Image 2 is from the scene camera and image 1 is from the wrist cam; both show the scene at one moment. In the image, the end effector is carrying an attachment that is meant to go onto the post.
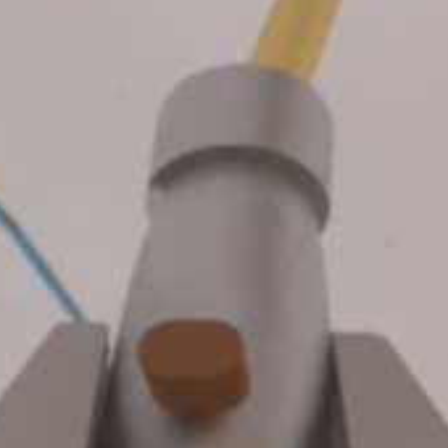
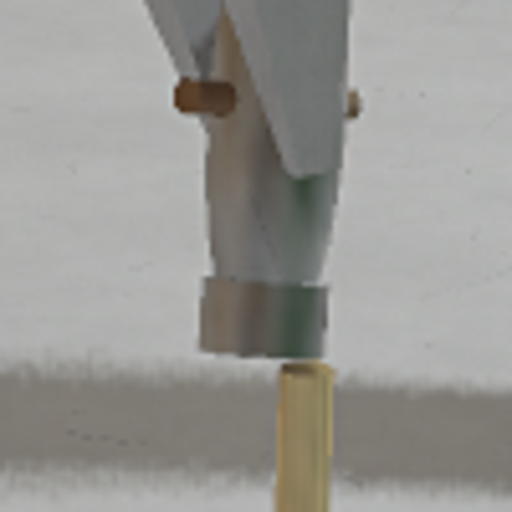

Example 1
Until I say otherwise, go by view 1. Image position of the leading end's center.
[244, 129]

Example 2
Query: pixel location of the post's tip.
[241, 165]

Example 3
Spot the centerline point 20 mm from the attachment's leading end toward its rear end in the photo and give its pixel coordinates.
[226, 306]

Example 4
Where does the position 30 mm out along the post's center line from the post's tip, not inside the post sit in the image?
[148, 399]

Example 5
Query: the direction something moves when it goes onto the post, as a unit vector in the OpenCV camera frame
[0.32, -0.77, 0.55]

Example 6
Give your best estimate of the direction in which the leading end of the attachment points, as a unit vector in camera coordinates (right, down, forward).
[0.13, -0.87, 0.48]

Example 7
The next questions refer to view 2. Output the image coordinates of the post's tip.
[306, 368]

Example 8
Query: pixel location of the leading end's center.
[260, 355]

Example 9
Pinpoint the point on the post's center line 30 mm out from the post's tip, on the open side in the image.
[314, 141]

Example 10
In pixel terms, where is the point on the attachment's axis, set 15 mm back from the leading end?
[268, 238]

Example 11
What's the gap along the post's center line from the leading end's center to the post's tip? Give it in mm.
2 mm

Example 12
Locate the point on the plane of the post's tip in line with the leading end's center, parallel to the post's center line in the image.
[260, 371]

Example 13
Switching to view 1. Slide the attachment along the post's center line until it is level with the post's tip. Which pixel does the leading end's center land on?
[250, 114]

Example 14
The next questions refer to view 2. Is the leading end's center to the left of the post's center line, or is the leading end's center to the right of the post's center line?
Left

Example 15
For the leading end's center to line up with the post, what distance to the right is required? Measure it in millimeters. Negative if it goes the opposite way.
+6

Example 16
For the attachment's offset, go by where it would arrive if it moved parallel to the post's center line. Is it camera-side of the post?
Yes.

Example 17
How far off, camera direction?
2 mm too close to the camera.

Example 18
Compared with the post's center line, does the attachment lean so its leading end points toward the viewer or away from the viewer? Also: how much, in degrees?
13° toward
